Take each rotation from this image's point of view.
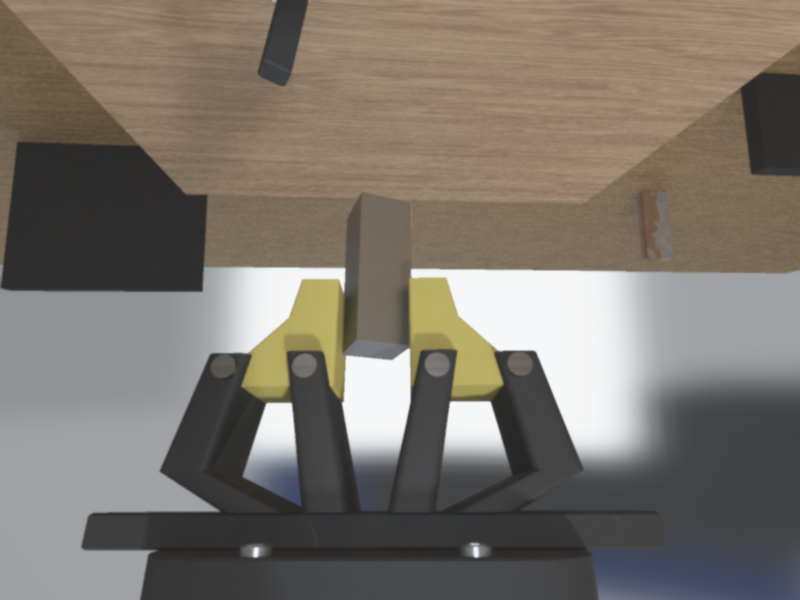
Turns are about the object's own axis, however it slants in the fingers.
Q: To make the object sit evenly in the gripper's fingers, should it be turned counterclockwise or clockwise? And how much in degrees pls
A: Counterclockwise, 22.8 degrees

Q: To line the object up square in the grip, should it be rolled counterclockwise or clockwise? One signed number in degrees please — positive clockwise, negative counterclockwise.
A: -22.8

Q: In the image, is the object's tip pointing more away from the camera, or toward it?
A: Away
